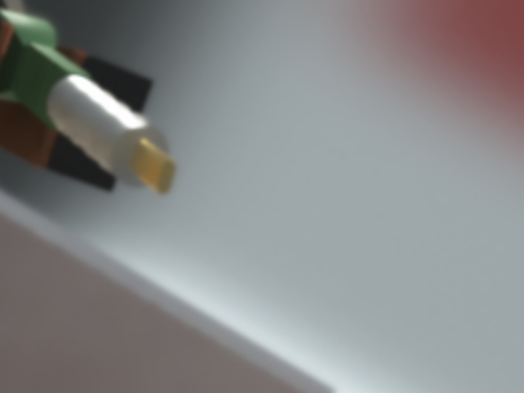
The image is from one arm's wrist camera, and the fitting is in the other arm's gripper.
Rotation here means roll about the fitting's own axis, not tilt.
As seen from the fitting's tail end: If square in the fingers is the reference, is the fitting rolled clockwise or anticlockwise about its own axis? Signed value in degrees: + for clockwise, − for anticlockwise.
7.3
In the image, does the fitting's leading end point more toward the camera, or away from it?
toward
